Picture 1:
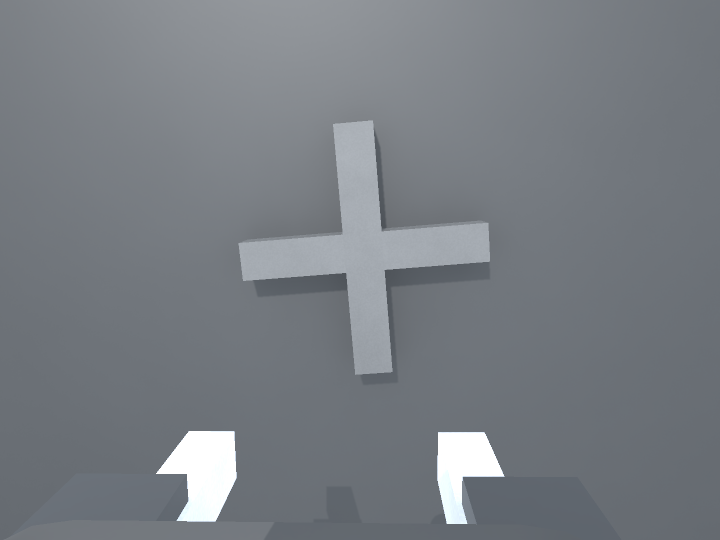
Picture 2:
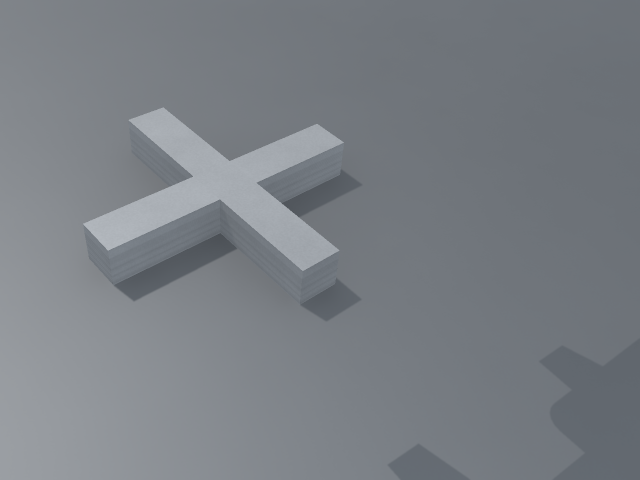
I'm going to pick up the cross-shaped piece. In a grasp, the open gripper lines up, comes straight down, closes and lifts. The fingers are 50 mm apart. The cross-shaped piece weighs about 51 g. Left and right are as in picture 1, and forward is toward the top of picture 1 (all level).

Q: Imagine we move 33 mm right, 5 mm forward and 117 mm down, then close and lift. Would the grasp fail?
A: Yes
